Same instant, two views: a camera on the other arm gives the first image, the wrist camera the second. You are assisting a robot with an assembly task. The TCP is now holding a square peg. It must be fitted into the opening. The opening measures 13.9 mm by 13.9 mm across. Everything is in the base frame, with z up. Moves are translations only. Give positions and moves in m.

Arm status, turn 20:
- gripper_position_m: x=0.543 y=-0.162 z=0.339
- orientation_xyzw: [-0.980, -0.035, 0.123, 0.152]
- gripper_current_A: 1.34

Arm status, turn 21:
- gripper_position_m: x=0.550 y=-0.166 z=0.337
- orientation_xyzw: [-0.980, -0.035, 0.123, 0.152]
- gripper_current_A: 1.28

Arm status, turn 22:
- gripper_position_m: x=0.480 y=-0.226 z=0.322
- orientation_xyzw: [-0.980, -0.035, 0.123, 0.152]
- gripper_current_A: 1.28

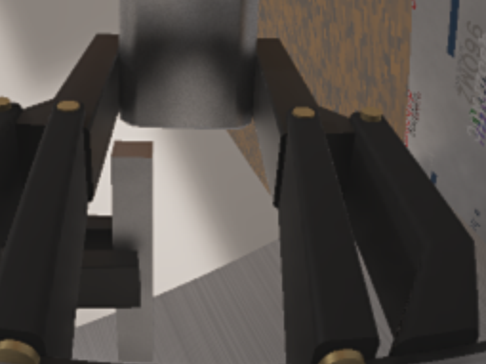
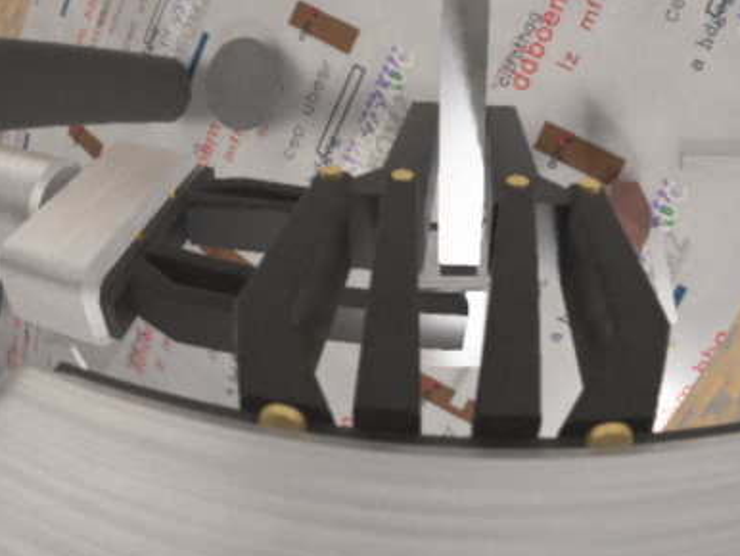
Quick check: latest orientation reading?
[-0.980, -0.035, 0.123, 0.152]
